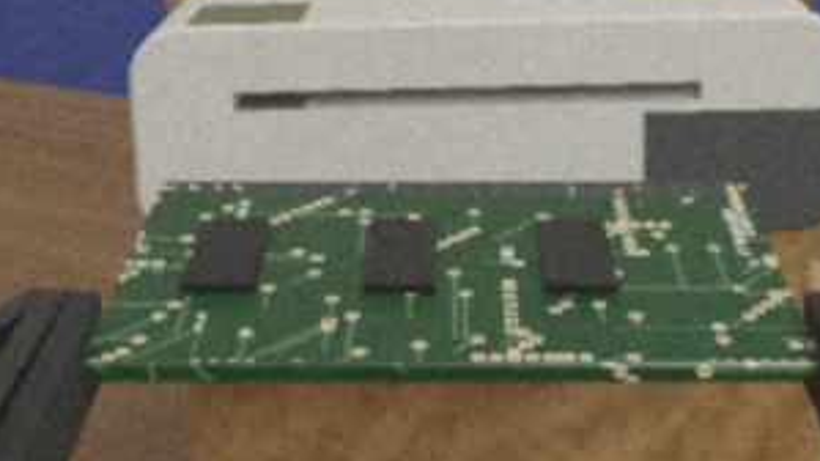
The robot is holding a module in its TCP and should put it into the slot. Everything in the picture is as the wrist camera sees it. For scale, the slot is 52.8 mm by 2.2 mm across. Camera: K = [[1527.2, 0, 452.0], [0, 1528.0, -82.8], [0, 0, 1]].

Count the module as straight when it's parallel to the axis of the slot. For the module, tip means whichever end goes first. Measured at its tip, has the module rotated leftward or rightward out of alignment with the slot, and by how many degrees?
Leftward, 1.8°

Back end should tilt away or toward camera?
toward

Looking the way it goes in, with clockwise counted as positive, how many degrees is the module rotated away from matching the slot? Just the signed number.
+1.8

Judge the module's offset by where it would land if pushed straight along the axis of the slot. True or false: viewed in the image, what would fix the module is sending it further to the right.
True

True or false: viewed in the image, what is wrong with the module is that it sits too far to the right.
False

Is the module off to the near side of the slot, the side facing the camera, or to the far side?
near

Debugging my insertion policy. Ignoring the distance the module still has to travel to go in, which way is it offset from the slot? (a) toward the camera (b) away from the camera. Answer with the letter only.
a

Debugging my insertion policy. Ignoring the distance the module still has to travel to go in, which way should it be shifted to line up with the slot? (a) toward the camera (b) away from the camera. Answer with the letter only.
b
